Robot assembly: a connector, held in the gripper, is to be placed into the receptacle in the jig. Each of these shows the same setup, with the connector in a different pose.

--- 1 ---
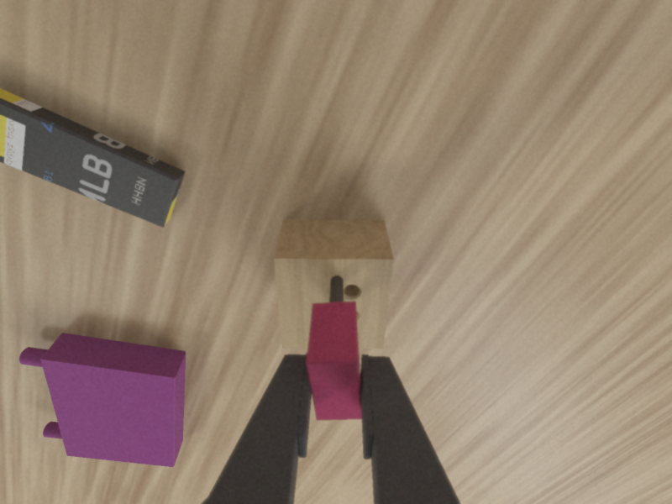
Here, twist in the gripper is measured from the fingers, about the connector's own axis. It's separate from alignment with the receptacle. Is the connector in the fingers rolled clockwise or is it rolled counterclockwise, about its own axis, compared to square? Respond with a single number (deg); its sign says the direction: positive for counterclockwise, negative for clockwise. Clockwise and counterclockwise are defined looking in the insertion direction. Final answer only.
5.1
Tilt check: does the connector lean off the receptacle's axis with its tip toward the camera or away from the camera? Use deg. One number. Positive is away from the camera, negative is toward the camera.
0.1
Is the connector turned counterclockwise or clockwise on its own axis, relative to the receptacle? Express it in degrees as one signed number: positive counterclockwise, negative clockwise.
5.1
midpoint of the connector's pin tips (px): (338, 293)
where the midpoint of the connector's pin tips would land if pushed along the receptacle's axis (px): (338, 292)
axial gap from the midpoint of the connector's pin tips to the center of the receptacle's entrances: 0 mm

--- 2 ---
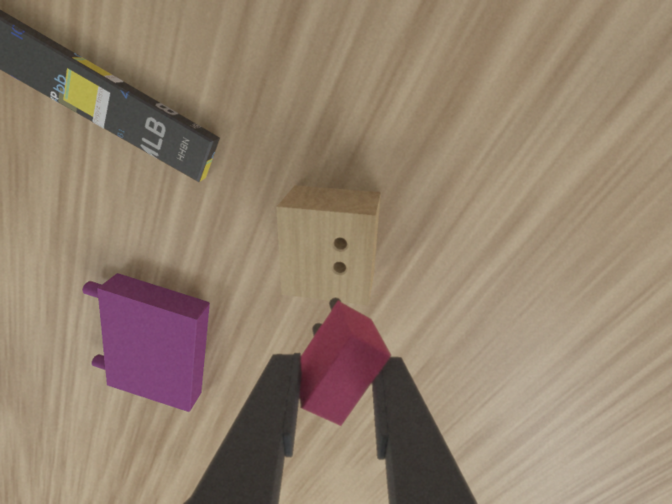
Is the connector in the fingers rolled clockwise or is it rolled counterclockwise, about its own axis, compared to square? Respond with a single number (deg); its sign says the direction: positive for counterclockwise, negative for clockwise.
-32.1
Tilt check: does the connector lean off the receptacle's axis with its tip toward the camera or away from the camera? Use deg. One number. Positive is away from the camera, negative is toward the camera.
18.3
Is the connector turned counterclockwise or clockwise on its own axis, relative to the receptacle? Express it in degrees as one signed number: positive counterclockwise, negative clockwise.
-31.8
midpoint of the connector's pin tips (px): (326, 315)
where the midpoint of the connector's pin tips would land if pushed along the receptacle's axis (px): (339, 275)
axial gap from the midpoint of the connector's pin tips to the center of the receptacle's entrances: 20 mm

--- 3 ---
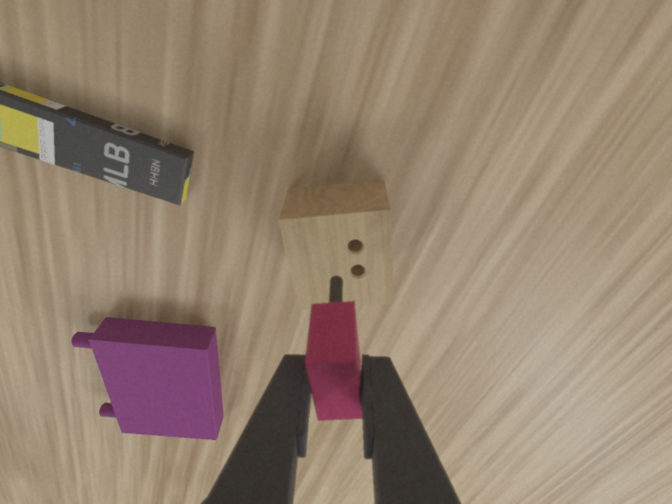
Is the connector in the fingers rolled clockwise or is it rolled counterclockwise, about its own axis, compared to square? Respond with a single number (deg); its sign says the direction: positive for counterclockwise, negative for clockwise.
6.7
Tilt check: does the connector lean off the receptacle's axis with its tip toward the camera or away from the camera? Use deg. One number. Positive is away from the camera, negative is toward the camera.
0.0
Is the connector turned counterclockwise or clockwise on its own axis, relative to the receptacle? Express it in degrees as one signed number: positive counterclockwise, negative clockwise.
-0.5
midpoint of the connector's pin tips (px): (338, 293)
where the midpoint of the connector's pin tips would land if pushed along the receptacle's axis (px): (338, 268)
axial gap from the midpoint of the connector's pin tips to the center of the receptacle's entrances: 10 mm

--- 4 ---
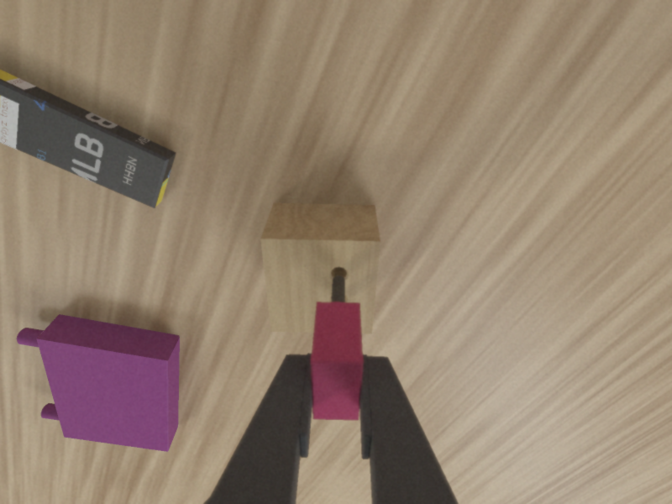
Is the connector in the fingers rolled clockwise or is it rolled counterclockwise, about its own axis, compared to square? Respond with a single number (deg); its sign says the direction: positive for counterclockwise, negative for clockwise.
0.0
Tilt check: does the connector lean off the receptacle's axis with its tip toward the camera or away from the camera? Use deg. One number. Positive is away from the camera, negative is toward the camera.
0.0
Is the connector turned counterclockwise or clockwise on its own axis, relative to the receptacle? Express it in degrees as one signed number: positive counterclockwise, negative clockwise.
0.0
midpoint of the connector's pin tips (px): (338, 293)
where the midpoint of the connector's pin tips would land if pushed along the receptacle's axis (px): (338, 287)
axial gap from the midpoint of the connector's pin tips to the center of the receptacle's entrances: 3 mm

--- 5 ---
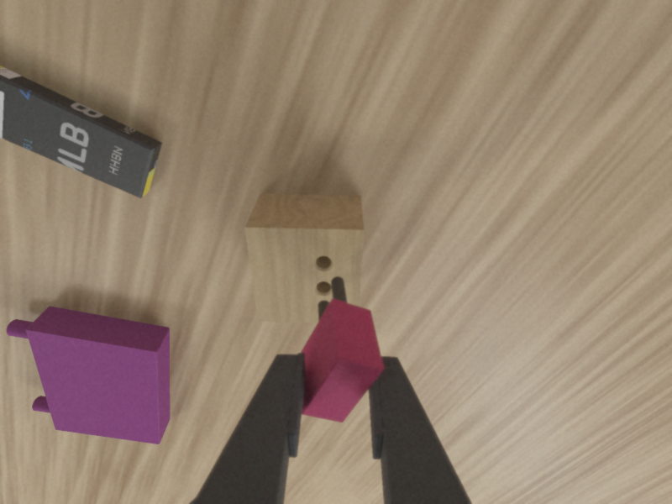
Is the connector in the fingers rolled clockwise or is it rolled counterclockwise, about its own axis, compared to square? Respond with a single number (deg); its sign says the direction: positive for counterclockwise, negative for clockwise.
-24.3
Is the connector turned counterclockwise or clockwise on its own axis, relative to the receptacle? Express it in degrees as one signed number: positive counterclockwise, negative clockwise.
-24.3
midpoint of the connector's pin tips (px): (330, 293)
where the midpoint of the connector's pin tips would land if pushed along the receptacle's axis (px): (331, 282)
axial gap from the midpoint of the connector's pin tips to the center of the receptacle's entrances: 4 mm

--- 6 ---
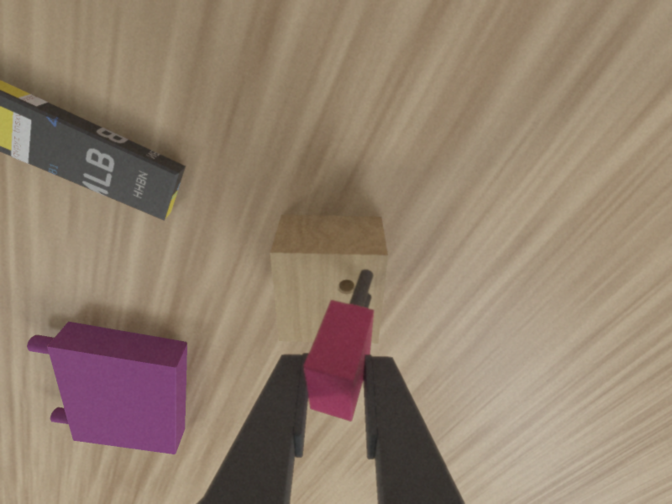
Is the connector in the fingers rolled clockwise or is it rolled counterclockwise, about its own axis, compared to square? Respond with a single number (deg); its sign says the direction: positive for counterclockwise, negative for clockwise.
1.5
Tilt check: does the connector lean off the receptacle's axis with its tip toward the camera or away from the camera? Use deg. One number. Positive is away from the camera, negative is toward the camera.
-9.2
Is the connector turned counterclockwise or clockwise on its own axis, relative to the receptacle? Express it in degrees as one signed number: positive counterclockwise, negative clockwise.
0.0
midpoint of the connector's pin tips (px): (366, 285)
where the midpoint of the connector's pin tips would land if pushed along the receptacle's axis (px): (365, 276)
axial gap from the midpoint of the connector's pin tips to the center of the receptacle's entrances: 3 mm

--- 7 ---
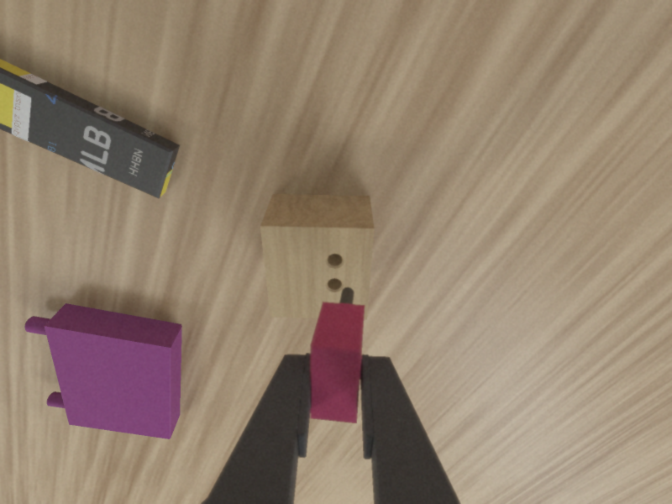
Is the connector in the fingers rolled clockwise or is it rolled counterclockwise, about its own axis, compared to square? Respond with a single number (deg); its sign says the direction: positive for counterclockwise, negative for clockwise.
-0.5
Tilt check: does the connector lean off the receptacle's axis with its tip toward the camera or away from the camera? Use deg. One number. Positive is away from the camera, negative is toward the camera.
10.7
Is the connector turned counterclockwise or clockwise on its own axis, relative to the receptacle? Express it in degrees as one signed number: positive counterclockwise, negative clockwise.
0.0
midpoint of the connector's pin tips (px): (347, 306)
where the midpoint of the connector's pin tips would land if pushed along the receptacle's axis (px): (347, 286)
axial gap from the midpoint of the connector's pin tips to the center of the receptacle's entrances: 8 mm

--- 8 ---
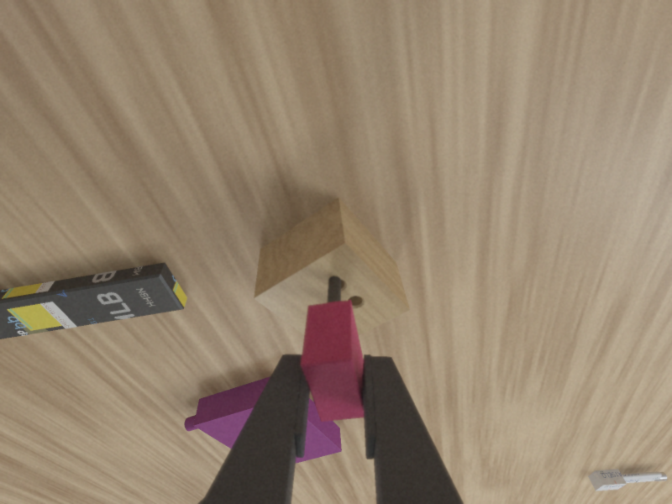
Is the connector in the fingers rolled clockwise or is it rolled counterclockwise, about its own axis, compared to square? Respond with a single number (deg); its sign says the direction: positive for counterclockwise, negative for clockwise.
11.4
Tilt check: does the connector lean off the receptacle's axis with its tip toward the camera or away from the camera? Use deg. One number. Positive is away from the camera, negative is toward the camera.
7.7
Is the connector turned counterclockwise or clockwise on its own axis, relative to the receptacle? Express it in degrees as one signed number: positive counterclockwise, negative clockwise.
-25.8
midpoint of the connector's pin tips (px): (337, 293)
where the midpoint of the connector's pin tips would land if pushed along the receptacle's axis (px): (337, 290)
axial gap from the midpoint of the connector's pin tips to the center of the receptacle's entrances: 1 mm
